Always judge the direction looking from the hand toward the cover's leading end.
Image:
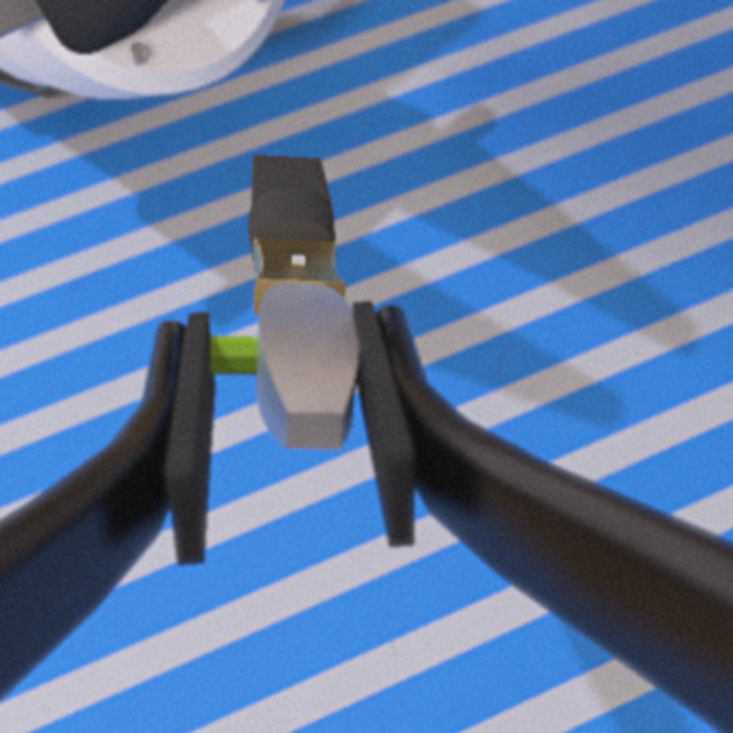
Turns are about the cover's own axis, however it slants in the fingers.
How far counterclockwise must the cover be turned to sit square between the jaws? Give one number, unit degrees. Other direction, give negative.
+6
